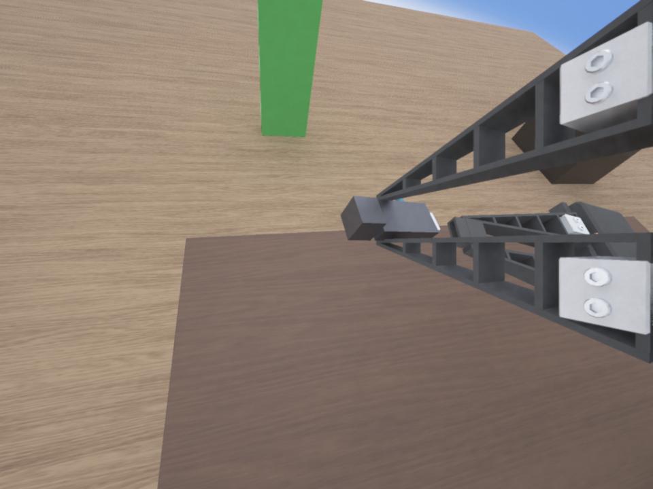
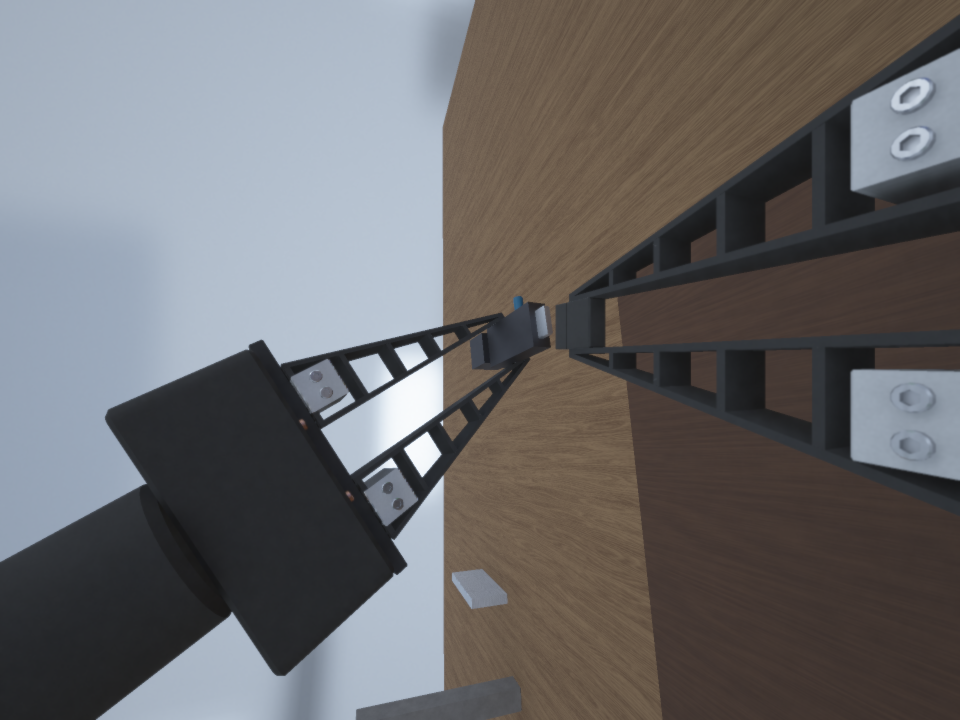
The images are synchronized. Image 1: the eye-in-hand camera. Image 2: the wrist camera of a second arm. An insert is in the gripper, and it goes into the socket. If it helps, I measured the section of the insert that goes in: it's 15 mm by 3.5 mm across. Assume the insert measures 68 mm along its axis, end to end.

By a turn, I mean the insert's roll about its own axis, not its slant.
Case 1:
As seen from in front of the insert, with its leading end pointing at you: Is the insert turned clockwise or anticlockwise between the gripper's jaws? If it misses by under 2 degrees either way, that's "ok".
clockwise
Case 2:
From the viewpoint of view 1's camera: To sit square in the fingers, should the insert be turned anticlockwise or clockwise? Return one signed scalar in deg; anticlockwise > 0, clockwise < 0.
-31
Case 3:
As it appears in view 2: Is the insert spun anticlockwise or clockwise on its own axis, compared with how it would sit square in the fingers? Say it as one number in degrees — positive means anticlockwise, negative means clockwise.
-31
